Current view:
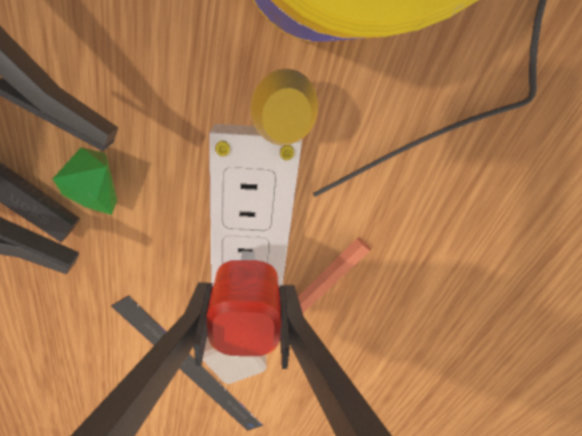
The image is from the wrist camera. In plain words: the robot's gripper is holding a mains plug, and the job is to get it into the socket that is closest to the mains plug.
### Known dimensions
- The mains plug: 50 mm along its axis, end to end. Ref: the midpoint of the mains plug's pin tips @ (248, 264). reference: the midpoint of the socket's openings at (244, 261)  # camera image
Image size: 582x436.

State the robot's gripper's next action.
Roll the mains plug 2.3° clockwise, as seen from its rear end. Move the mains plug 1.8 mm to the left and 2.8 mm further from the camera. Then slide it straight in.
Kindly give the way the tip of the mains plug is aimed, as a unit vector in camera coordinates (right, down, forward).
[0.04, -0.59, 0.81]
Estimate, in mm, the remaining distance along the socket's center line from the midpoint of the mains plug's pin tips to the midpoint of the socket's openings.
6.5 mm
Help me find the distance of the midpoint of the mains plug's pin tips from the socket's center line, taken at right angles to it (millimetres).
3.3
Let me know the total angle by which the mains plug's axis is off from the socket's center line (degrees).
0.0
